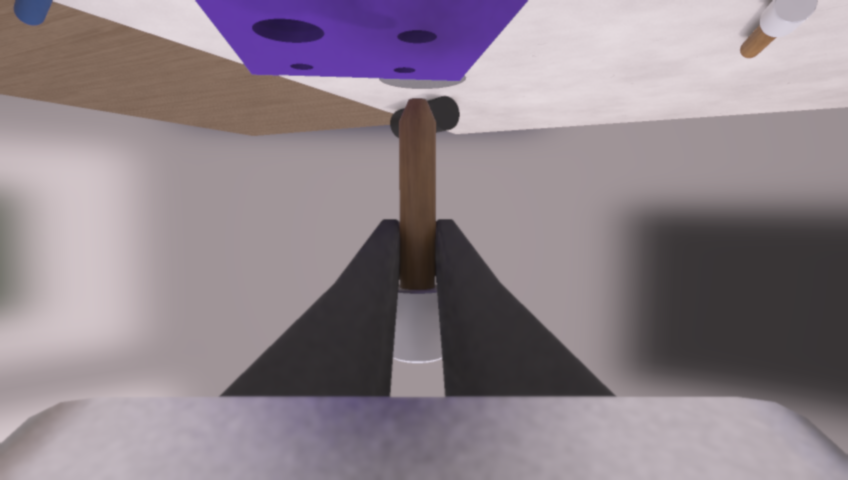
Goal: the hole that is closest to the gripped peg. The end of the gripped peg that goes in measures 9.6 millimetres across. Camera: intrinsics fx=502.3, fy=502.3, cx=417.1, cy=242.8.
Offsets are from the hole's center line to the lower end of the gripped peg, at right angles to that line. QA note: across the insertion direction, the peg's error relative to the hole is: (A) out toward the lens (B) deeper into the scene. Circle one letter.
A
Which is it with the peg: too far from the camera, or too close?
Too close to the camera, 3 mm.
